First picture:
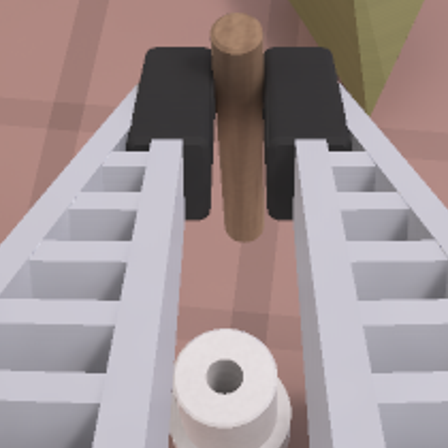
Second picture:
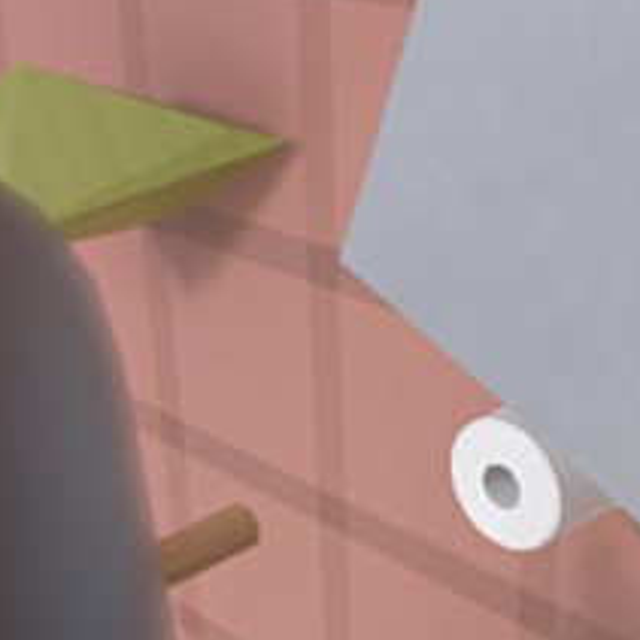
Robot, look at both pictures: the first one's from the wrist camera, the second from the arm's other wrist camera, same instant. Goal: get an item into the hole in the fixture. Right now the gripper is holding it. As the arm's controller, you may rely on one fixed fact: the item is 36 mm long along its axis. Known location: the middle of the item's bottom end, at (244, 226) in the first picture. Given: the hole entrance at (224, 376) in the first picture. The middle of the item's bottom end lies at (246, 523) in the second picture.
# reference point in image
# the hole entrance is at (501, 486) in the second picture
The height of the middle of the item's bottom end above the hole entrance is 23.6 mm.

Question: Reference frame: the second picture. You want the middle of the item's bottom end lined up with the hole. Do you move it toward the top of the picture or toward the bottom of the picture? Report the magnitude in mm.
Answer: down, 8.0 mm
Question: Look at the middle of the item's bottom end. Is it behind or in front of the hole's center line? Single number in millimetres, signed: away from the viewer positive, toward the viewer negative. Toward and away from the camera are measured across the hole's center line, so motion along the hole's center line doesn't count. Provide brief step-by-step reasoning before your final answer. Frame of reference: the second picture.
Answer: The second picture: tip at (246, 523), hole at (501, 486)
The first picture: tip at (244, 226), hole at (224, 376)
Let g be the gap along the axis, d the offset away from the second picture's camera, and s the offset downward in the second picture
s ≈ -8.0 mm
In the second picture it looks 22.1 mm out along the axis: 0.76 g + 0.65 d + 0.02 s = 22.1
In the first picture it looks 16.7 mm out along the axis: 0.33 g + 0.85 d - 0.41 s = 16.7
Solving: g = 23.6 mm, d = 6.6 mm
Answer: 6.6
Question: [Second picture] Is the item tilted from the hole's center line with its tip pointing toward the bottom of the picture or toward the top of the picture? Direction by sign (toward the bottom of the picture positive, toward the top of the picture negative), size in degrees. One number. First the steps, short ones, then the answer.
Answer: Tip at (246, 523)
10 mm back along its center line: (164, 564)
If it were straight, that would be at (164, 564)
The difference has a component of 0.4 px toward the top of the picture
At about 10.66 px/mm, that's 0.4 / 10.66 = 0.0 mm
Its back end leans asin(0.0 / 10) = 0° that way
Answer: 0
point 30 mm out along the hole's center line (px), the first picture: (213, 283)
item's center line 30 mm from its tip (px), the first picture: (238, 74)
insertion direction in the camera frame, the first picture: [0.03, 0.54, 0.84]
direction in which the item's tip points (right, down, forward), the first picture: [0.02, 0.55, 0.84]
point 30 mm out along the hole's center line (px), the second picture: (267, 609)
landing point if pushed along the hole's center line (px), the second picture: (424, 436)
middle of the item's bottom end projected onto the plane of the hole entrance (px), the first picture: (248, 306)
